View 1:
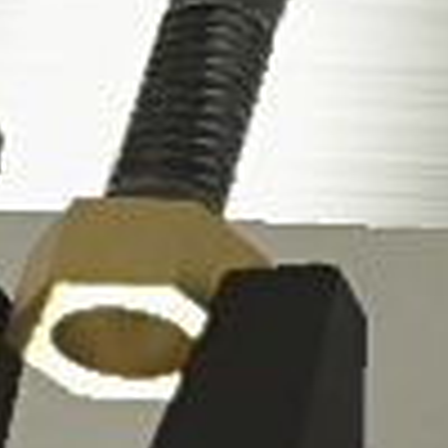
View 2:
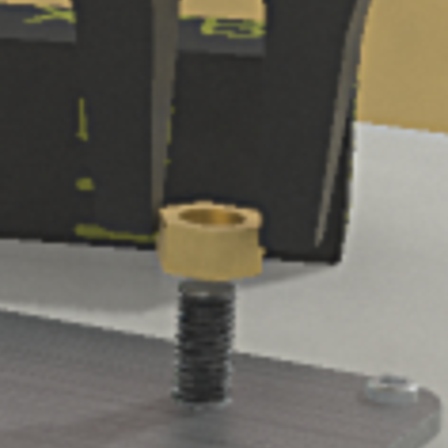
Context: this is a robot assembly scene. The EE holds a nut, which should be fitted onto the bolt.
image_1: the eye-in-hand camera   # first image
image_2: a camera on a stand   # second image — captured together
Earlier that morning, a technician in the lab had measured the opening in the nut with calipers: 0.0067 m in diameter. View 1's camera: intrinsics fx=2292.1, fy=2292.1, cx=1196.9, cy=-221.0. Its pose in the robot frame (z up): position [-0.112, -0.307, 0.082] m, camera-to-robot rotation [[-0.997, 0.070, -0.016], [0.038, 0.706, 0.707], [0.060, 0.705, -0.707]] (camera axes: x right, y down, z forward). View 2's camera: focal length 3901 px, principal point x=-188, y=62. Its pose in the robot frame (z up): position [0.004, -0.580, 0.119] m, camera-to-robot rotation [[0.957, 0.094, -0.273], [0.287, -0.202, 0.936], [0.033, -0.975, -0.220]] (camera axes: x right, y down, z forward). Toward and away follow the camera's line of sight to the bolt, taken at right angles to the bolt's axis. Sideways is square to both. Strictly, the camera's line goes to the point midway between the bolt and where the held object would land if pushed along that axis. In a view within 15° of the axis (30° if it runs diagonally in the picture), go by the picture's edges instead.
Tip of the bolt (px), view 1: x=160, y=217
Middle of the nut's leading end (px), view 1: x=153, y=251
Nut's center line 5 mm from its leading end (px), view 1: x=125, y=341
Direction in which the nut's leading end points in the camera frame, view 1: [-0.06, -0.70, 0.71]
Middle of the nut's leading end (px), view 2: x=209, y=267
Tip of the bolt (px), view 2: x=207, y=285
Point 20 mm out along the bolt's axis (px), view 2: x=219, y=87
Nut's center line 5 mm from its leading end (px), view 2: x=211, y=218
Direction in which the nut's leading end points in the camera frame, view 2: [-0.03, 0.97, 0.22]
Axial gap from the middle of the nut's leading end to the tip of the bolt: 1.8 mm
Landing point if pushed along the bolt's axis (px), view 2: x=208, y=285
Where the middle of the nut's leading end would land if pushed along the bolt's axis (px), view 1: x=162, y=220
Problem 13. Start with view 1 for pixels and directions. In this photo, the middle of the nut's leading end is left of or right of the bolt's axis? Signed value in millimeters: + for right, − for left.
0.1
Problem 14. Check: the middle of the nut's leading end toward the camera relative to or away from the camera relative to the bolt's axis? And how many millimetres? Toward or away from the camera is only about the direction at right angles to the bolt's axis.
0.2 mm away
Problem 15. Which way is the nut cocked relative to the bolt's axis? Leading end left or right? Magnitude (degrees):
0°
